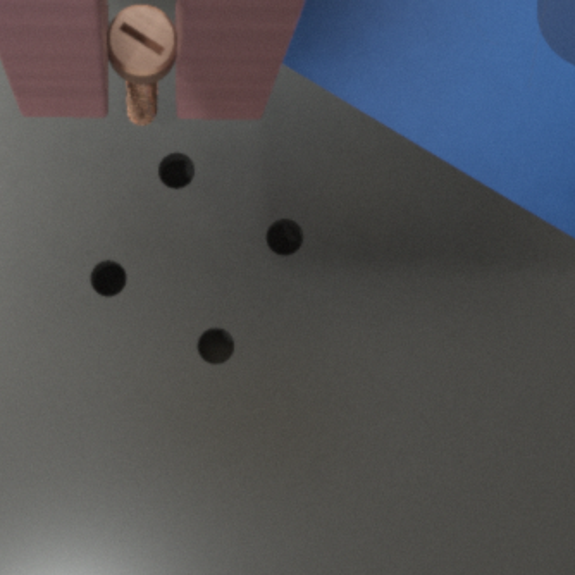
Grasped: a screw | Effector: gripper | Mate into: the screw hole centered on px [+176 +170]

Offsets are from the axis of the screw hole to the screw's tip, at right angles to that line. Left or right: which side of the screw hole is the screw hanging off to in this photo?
left

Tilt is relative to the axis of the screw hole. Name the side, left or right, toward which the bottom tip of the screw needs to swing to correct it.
right

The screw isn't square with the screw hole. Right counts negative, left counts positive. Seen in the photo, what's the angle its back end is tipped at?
-6°

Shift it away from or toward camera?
Toward

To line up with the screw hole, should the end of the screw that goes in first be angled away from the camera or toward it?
toward
